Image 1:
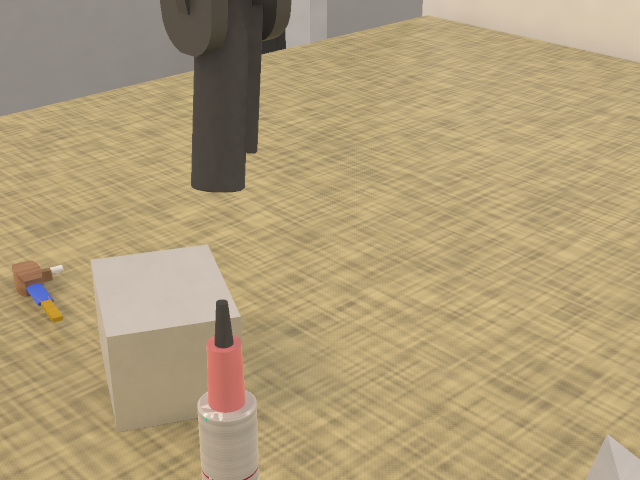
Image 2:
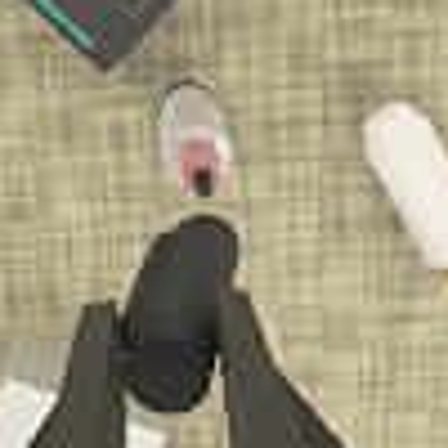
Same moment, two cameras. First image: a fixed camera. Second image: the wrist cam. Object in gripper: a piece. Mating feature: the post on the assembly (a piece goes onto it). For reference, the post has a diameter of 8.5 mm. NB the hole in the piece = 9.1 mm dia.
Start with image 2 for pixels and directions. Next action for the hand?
Swing the piece's rear end 12° to the right and 5° toward the viewer, pivoting on its leading end. Move the piece 1.7 mm to the right and 1.3 mm toward the viewer. Then guide it straight on.
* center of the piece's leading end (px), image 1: (217, 187)
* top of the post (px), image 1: (221, 302)
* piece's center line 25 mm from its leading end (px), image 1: (221, 64)
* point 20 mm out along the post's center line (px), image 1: (217, 218)
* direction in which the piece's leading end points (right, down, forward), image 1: [-0.06, 0.97, 0.24]
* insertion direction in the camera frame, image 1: [0.00, 0.90, 0.44]
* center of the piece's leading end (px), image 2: (205, 245)
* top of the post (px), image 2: (205, 192)
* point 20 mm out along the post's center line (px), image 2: (212, 224)
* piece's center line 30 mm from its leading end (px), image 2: (175, 343)
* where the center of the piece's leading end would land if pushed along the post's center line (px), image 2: (197, 201)
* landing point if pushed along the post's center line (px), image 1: (223, 297)
